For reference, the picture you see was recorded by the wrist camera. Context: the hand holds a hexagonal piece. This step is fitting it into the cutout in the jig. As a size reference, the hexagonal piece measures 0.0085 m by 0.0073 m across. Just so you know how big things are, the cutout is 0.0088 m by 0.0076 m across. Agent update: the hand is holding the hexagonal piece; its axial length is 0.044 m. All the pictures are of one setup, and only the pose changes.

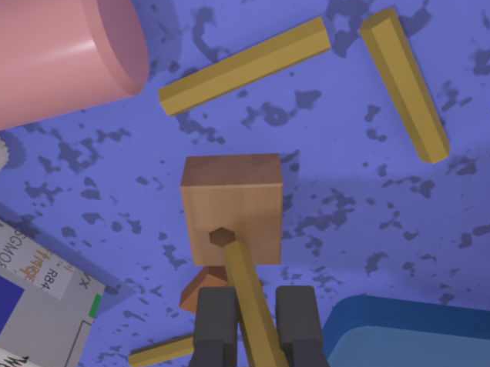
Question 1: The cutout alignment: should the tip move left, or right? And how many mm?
Left, 4.0 mm

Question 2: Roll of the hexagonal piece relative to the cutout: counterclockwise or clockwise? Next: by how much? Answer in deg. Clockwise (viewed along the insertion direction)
Clockwise, 13°

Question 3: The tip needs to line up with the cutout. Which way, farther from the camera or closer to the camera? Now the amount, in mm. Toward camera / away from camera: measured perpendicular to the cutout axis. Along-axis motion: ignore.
Closer, 4.3 mm

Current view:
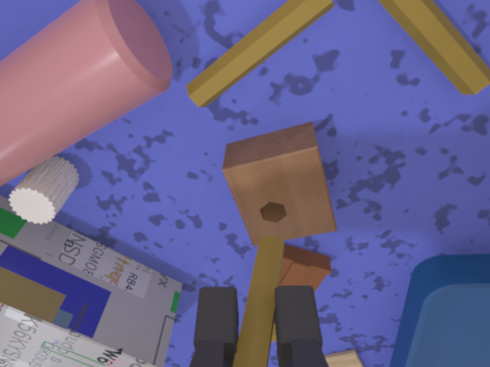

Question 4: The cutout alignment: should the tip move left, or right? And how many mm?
Right, 0.6 mm

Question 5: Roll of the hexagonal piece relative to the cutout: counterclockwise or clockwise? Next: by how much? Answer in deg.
Clockwise, 15°

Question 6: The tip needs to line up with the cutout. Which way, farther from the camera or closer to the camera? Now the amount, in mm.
Closer, 4.7 mm

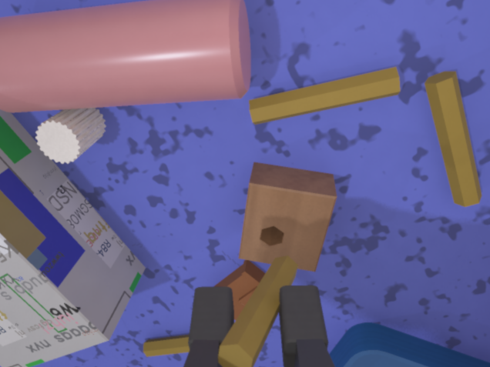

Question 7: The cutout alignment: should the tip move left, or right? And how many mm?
Left, 5.0 mm

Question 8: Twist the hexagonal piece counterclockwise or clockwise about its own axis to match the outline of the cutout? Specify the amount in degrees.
Clockwise, 1°

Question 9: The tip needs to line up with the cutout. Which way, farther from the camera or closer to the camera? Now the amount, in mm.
Farther, 0.7 mm
